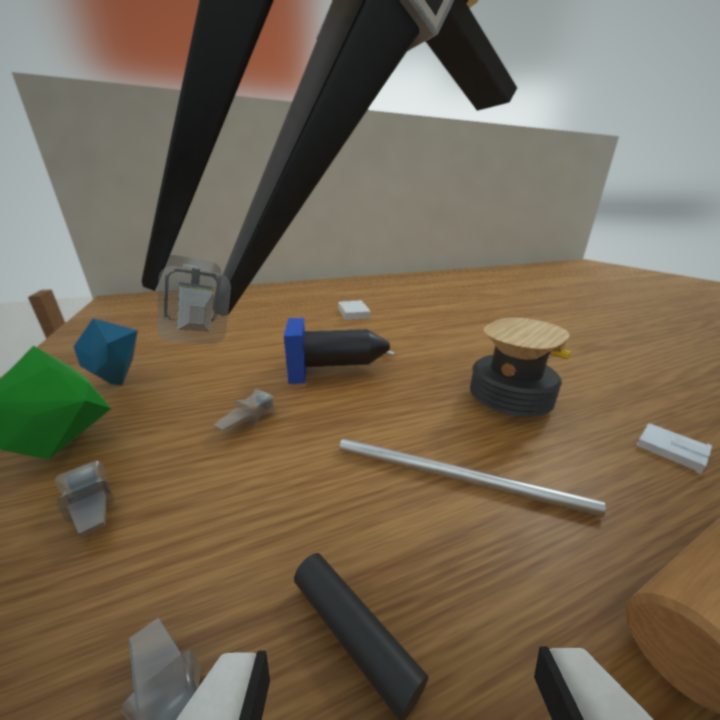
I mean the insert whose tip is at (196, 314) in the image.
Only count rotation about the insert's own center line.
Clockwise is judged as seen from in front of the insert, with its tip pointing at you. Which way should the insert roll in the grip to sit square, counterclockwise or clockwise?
Clockwise
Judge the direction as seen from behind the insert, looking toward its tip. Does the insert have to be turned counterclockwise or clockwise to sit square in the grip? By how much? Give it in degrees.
Counterclockwise, 16°
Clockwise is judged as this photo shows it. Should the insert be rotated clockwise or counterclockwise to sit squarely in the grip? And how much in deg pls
Clockwise, 16°
